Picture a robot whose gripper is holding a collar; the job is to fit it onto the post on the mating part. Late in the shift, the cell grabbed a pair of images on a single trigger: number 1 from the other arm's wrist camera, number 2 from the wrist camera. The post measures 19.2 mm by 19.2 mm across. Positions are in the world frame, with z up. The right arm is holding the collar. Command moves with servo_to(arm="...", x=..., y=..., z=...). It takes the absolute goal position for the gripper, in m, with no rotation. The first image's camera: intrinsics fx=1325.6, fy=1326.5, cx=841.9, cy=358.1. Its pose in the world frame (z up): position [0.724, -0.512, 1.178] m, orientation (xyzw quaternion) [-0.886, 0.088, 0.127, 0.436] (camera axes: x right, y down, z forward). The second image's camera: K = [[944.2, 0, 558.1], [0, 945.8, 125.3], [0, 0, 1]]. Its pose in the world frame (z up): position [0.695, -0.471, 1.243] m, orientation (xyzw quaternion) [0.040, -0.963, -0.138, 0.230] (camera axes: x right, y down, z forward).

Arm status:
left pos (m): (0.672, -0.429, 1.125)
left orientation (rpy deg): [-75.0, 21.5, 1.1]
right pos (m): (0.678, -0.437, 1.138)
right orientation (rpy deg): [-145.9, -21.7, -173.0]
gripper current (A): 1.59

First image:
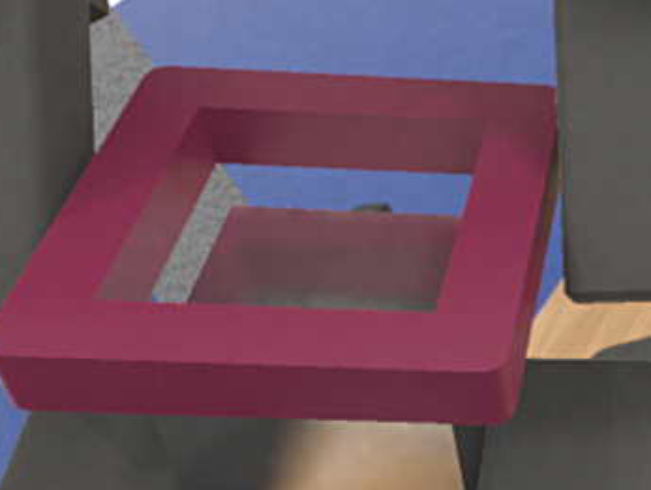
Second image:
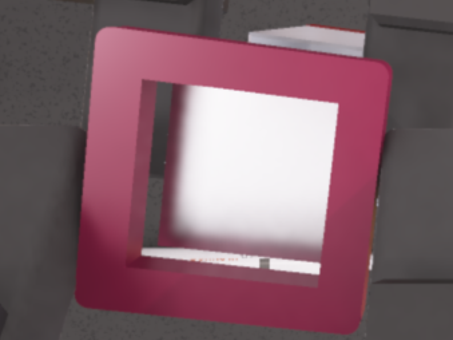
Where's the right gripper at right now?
(0.678, -0.437, 1.138)
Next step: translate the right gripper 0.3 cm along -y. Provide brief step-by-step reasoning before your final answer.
Now at (0.678, -0.437, 1.138)
Move by (0.000, -0.003, 0.000)
x: 0.678 + 0.000 = 0.678
y: -0.437 - 0.003 = -0.440
z: 1.138 + 0.000 = 1.138
So: servo_to(arm="right", x=0.678, y=-0.440, z=1.138)
